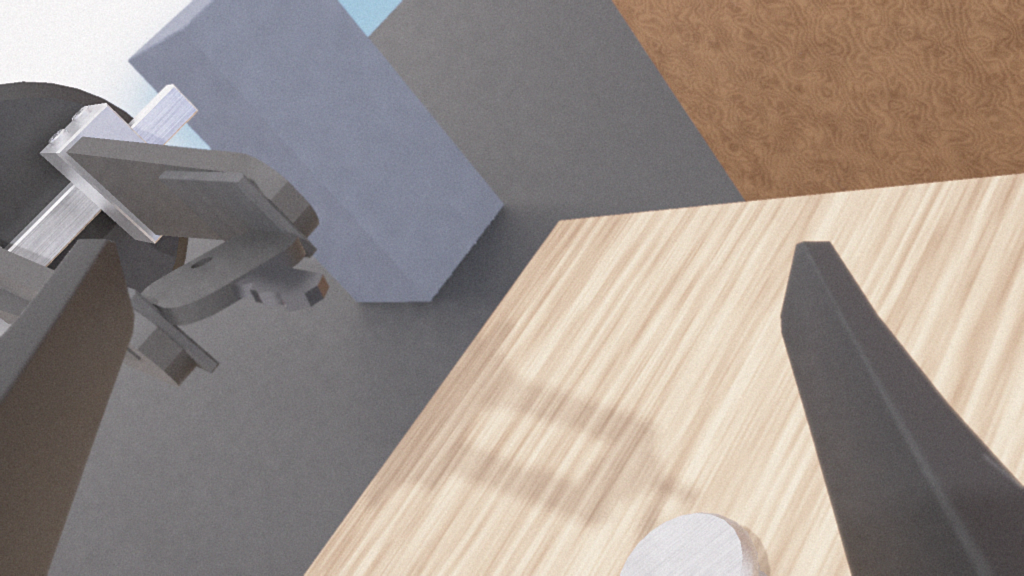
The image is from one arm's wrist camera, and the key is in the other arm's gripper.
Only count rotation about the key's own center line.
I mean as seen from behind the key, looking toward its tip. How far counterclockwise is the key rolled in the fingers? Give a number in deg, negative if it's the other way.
19
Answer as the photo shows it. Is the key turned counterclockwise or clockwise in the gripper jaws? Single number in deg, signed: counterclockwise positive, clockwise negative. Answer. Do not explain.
-19
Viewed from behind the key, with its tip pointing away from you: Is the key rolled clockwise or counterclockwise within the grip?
counterclockwise
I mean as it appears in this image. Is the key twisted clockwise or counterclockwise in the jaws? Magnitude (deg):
clockwise, 19°
